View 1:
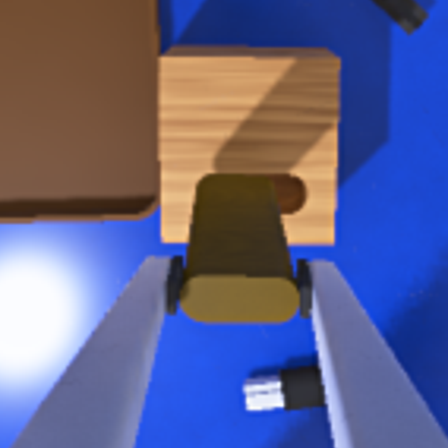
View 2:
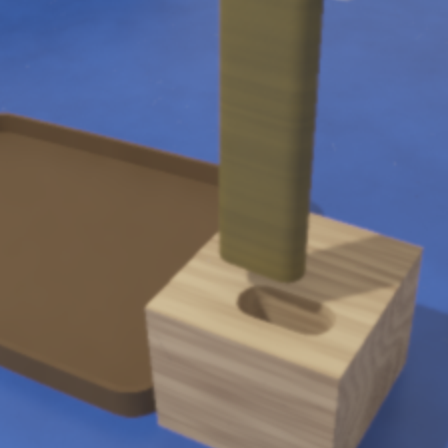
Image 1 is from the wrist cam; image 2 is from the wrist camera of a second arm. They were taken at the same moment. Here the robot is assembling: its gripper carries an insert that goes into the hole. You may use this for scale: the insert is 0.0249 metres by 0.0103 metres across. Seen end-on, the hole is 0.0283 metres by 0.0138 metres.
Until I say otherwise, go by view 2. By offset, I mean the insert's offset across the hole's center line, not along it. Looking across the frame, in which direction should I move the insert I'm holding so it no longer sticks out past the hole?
To the right.

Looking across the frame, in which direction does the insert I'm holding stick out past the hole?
To the left.

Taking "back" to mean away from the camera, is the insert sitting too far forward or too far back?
too far back
